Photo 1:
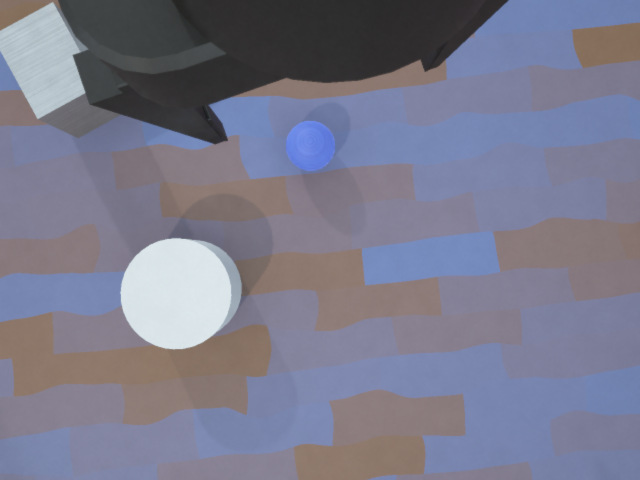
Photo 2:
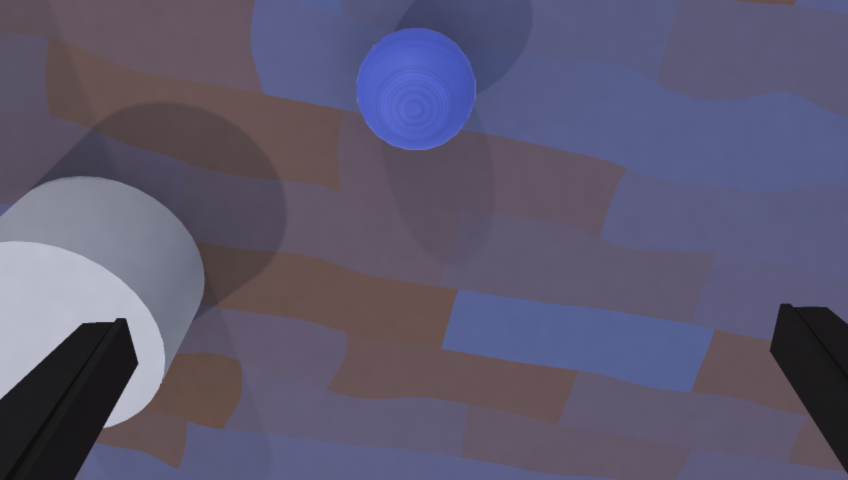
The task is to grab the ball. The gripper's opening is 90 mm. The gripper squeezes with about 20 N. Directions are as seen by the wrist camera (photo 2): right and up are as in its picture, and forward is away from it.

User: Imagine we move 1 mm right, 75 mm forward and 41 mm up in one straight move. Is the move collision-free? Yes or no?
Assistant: Yes
